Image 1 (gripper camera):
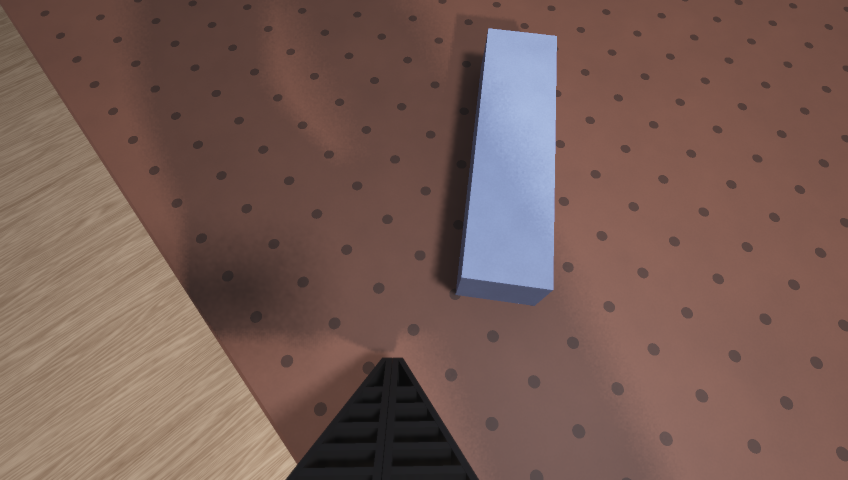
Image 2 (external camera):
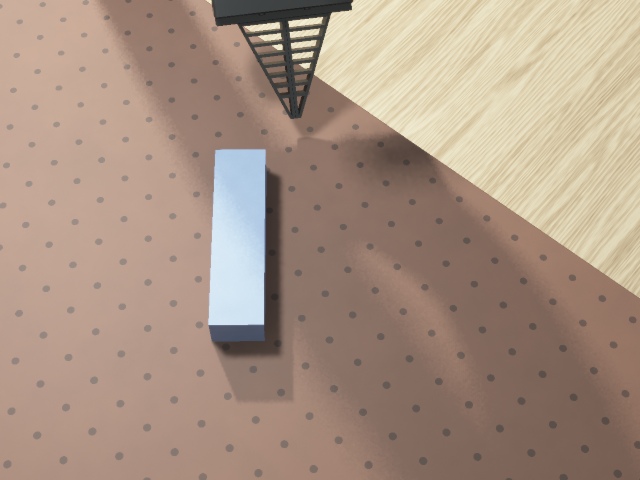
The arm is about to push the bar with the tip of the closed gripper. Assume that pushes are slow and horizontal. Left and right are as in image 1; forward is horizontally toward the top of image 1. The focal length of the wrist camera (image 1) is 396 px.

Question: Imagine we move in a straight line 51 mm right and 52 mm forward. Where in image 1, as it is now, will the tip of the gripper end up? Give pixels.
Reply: (508, 252)

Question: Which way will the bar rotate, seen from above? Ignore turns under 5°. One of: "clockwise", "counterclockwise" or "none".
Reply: counterclockwise
